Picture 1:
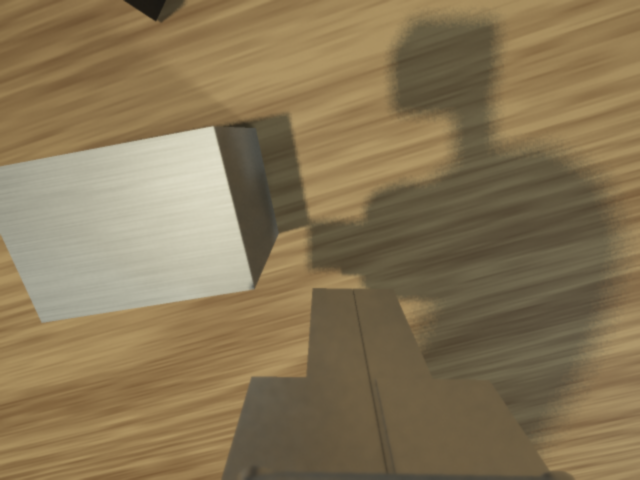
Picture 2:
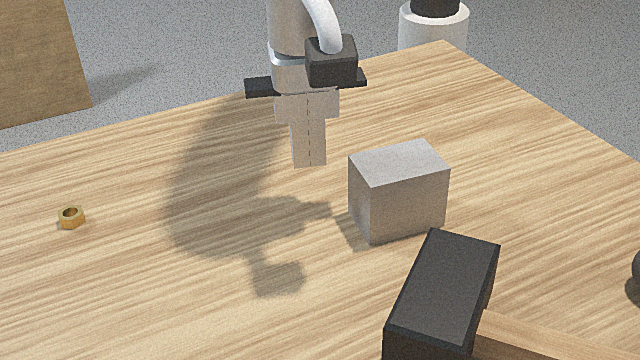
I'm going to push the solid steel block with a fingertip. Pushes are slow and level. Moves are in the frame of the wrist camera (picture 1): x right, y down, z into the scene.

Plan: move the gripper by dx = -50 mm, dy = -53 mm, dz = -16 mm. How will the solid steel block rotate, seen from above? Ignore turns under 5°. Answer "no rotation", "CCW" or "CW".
CCW

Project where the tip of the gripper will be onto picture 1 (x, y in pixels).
[181, 137]

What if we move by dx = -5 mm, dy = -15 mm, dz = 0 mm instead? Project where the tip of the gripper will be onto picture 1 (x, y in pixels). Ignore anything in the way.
[337, 266]
